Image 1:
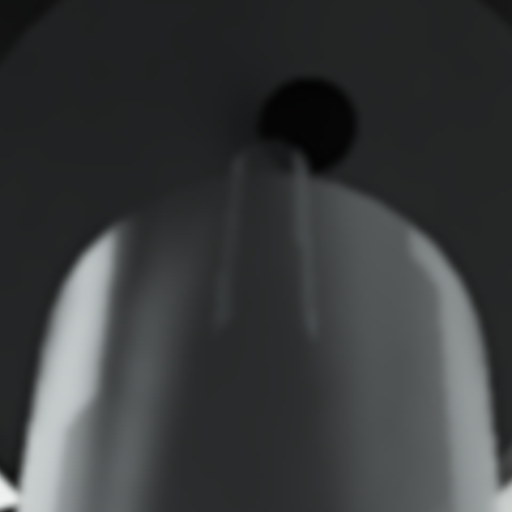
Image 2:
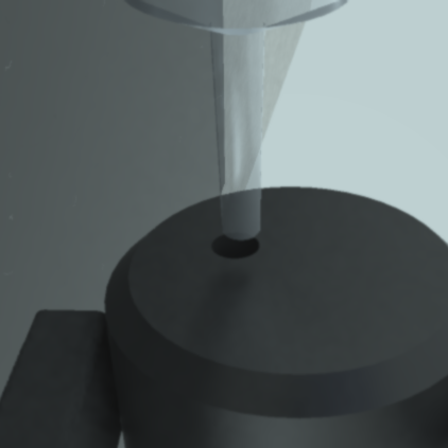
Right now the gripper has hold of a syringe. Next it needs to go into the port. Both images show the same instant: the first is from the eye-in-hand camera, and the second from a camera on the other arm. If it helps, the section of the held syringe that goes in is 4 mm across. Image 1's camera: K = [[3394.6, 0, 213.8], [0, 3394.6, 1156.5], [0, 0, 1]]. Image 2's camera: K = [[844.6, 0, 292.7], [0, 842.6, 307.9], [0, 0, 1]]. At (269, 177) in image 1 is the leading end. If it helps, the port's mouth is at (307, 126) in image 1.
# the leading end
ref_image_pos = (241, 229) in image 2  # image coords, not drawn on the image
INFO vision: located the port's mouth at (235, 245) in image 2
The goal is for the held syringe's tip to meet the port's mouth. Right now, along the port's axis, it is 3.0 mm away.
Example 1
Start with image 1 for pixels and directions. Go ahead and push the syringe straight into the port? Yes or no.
No. Tilt the syringe's rear end 3 deg right, pivoting on its leading end. Move the syringe 2 mm right and 1 mm toward the camera. Then push it straight in.
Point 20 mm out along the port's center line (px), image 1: (333, 305)
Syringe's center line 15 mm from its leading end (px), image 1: (265, 321)
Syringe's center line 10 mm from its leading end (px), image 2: (239, 125)
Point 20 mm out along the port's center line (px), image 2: (229, 26)
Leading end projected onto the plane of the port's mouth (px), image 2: (241, 257)
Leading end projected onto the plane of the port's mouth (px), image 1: (266, 152)
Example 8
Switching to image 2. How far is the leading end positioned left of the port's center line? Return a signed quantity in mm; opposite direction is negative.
-1
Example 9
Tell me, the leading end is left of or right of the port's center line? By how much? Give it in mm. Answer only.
1 mm right
